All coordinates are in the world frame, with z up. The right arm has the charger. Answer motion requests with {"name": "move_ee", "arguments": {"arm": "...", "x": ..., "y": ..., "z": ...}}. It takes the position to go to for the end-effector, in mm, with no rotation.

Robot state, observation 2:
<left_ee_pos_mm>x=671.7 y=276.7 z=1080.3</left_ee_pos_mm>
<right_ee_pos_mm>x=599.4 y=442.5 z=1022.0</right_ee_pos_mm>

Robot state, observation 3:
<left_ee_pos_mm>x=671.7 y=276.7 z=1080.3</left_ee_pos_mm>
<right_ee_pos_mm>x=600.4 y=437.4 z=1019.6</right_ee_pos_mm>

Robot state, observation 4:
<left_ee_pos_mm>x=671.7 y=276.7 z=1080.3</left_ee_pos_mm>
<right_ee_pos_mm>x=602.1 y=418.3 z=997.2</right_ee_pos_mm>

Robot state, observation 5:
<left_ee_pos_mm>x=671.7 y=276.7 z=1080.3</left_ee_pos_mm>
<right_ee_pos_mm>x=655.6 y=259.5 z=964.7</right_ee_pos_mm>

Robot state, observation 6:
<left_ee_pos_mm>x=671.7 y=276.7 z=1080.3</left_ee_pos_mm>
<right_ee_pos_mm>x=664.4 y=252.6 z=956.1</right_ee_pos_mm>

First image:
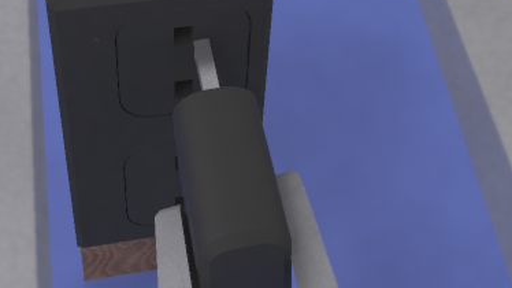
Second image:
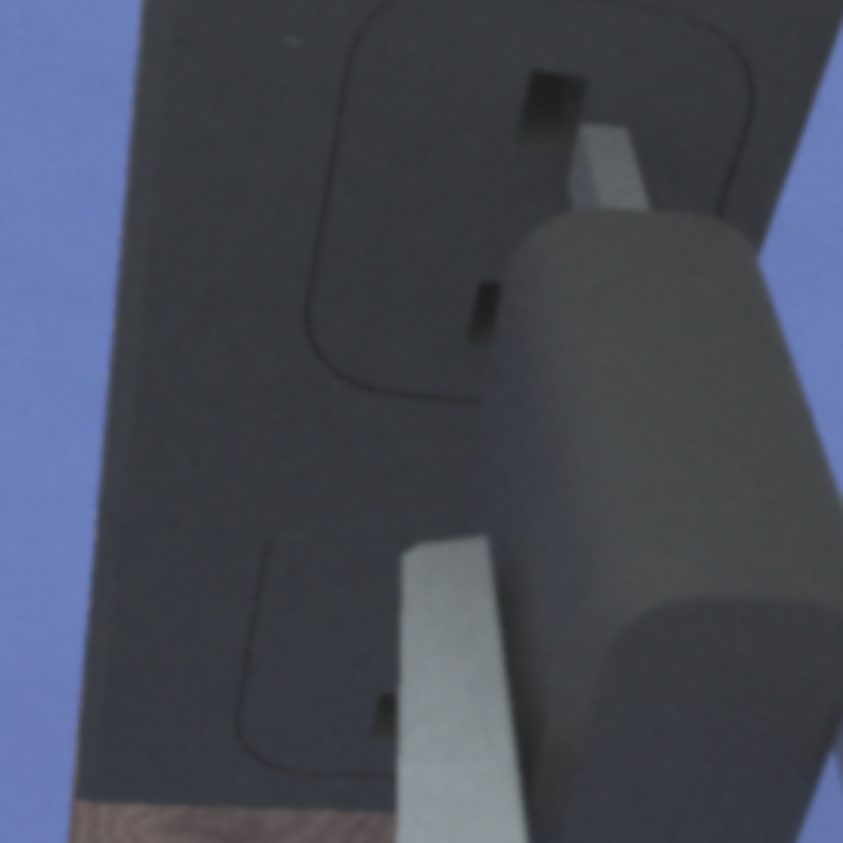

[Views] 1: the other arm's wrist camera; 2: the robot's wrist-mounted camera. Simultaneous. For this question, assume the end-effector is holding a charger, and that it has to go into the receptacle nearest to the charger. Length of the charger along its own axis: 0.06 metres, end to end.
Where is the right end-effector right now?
x=664.4 y=252.6 z=956.1
